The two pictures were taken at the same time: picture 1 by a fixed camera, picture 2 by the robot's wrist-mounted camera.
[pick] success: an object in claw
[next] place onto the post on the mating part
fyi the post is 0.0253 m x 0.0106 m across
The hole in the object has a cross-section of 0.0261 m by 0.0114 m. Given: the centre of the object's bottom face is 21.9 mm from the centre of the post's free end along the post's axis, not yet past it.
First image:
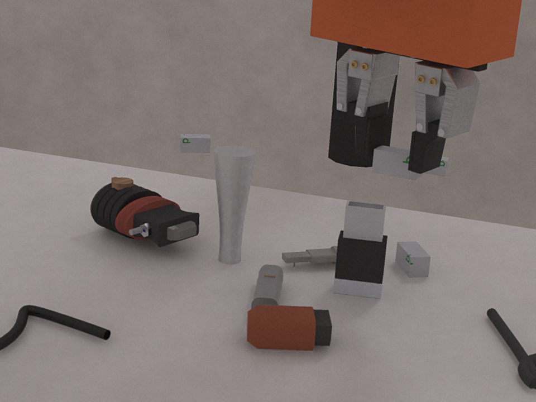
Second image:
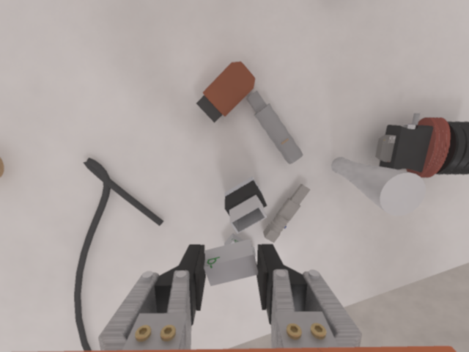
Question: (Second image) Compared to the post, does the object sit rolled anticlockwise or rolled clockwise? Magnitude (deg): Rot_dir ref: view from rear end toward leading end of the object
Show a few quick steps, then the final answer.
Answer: Across its leading end, its midline runs from (208, 259) to (252, 248)
Matched to the post, that would run from (211, 264) to (250, 242)
So it's rolled about 17° clockwise
=> 17° clockwise

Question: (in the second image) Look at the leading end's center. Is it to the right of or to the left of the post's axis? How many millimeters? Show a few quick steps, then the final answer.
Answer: Leading end at (230, 253), post at (248, 220)
Gap along the axis ≈ 21.9 mm
Pushed straight on, it lands at (230, 235)
Its miss has a component of 19.8 px to the left
Scale that way ≈ 1.37 px/mm
Offset = 19.8 / 1.37 = 14.5 mm
=> 14.5 mm left

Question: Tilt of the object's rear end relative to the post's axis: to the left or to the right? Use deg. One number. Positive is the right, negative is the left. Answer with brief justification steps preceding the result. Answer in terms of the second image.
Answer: Leading end at (230, 253)
10 mm back along its center line: (231, 264)
If it were straight, that would be at (230, 263)
The difference has a component of 0.3 px to the right
At about 1.67 px/mm, that's 0.3 / 1.67 = 0.2 mm
Its rear end leans asin(0.2 / 10) = 1° that way, so its leading end points to the left
=> 1

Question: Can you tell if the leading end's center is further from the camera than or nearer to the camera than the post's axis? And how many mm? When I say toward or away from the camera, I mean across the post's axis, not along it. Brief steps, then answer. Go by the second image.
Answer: The second image: leading end at (230, 253), post at (248, 220)
The first image: leading end at (397, 174), post at (366, 205)
Let g be the gap along the axis, d the offset away from the second image's camera, and s the offset to the right in the second image
s ≈ -14.4 mm
In the second image it looks 18.5 mm out along the axis: 0.47 g + 0.88 d + 0.08 s = 18.5
In the first image it looks 21.6 mm out along the axis: 0.95 g + 0.28 d + 0.15 s = 21.6
Solving: g = 21.9 mm, d = 10.7 mm
=> 10.7 mm further

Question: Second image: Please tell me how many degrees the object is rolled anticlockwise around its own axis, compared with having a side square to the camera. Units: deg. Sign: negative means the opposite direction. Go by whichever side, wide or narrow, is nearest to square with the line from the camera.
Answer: 12

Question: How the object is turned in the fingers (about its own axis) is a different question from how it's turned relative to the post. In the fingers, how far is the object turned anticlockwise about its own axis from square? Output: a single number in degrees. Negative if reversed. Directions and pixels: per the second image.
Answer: 14
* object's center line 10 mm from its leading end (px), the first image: (398, 158)
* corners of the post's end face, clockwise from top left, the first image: (347, 200), (386, 204), (385, 210), (345, 205)
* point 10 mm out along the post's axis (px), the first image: (367, 190)
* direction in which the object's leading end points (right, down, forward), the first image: [-0.07, 0.96, 0.28]
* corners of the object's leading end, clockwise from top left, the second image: (205, 249), (250, 238), (255, 257), (211, 267)
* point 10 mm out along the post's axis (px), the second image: (249, 227)
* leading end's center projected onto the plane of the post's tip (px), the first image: (393, 206)
